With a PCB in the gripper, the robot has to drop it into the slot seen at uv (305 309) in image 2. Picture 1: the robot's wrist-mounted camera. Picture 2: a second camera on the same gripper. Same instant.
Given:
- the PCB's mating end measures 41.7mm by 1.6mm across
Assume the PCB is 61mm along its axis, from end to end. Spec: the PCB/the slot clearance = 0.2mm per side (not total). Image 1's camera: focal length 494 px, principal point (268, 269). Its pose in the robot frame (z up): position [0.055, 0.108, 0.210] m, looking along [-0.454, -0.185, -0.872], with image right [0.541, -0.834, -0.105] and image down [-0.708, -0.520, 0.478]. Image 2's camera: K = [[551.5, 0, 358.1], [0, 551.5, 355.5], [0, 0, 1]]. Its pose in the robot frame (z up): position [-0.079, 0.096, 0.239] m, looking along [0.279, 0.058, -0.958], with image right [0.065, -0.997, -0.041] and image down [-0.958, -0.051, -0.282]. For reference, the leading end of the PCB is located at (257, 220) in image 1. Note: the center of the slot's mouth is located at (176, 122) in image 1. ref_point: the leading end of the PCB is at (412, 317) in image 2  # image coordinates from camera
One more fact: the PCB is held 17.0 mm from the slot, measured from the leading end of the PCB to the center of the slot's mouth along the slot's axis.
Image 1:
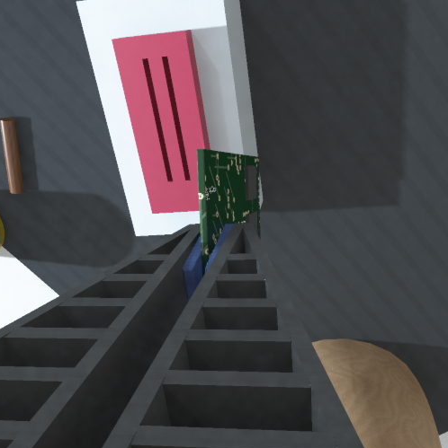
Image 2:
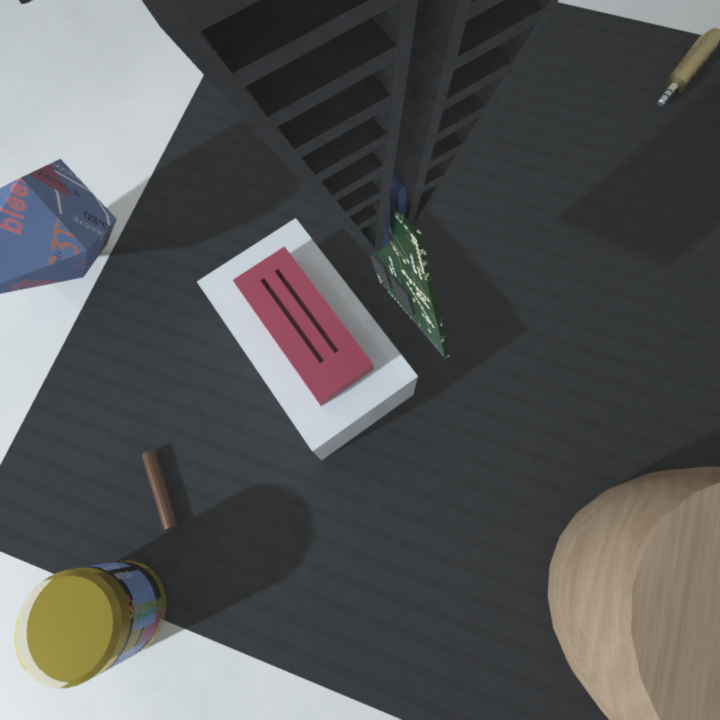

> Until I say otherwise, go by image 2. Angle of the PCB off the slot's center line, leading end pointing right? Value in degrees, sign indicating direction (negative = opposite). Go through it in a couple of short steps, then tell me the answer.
Leading end at (412, 317)
30 mm back along its center line: (396, 263)
If it were straight, that would be at (417, 281)
The difference has a component of 18.0 px left
At about 3.33 px/mm, that's 18.0 / 3.33 = 5.4 mm
Its tail end leans asin(5.4 / 30) = 10° that way, so its leading end points right
Answer: 10
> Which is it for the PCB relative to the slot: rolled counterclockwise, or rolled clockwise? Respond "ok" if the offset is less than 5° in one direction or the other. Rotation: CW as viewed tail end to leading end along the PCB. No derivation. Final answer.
ok
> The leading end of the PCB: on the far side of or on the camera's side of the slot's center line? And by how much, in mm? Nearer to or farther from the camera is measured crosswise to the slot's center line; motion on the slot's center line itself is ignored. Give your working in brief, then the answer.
Image 2: leading end at (412, 317), slot at (305, 309)
Image 1: leading end at (257, 220), slot at (176, 122)
Let g be the gap along the axis, d the offset away from image 2's camera, and s the offset to the right in image 2
s ≈ 38.5 mm
In image 2 it looks -14.9 mm out along the axis: 0.38 g + 0.9 d - 0.22 s = -14.9
In image 1 it looks -0.7 mm out along the axis: 0.34 g - 0.81 d - 0.48 s = -0.7
Solving: g = 17.6 mm, d = -14.6 mm
Answer: camera's side, 14.6 mm
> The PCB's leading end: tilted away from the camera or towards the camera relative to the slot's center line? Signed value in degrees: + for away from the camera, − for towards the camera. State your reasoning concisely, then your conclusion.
Leading end at (412, 317)
30 mm back along its center line: (396, 263)
If it were straight, that would be at (417, 281)
The difference has a component of 22.6 px away from the camera
At about 3.06 px/mm, that's 22.6 / 3.06 = 7.4 mm
Its tail end leans asin(7.4 / 30) = 14° that way, so its leading end points towards the camera
Answer: -14
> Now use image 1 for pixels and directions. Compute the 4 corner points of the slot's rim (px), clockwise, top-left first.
(161, 56), (167, 56), (190, 180), (185, 180)
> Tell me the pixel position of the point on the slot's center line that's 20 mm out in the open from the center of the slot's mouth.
(159, 136)
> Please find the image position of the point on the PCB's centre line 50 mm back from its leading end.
(217, 240)
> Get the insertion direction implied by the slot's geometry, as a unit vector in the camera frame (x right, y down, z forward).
[0.11, -0.48, 0.87]
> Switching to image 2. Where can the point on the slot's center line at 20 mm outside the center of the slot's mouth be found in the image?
(298, 289)
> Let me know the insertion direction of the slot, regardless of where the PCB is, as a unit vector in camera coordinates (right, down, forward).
[0.04, 0.28, 0.96]
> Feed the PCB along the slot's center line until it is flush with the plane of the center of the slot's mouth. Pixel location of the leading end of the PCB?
(410, 332)
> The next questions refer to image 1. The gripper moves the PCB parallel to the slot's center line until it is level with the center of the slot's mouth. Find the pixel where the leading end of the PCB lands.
(263, 202)
